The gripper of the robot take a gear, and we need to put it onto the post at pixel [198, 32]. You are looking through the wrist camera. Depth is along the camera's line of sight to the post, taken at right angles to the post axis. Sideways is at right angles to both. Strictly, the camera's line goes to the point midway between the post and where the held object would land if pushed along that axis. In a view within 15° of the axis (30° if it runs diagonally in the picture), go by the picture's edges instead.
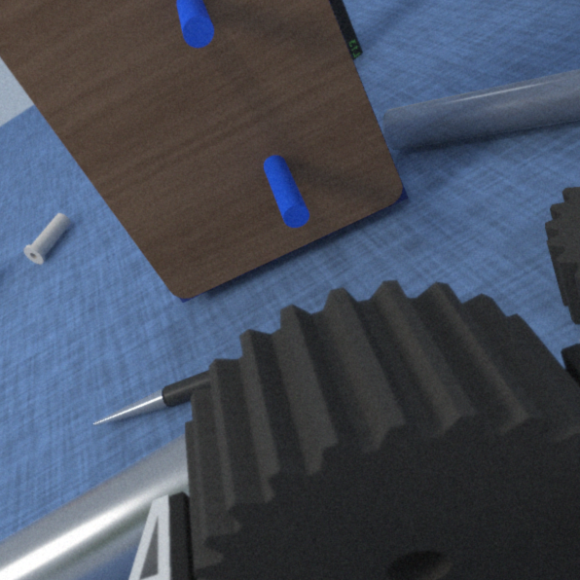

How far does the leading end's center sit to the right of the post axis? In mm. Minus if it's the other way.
3.7
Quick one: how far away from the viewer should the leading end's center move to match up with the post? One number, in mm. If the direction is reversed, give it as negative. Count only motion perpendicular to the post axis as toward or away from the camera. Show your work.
Leading end at [363, 423], post at [198, 32]
Gap along the axis ≈ 79.8 mm
Pushed straight on, it lands at [265, 171]
Its miss has a component of 154.1 px away from the viewer
Scale that way ≈ 3.96 px/mm
Offset = 154.1 / 3.96 = 38.9 mm
Answer: -38.9
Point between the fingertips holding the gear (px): [377, 460]
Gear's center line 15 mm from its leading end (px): [402, 524]
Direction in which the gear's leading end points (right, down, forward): [-0.03, -0.53, 0.84]
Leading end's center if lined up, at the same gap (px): [253, 211]
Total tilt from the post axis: 0°
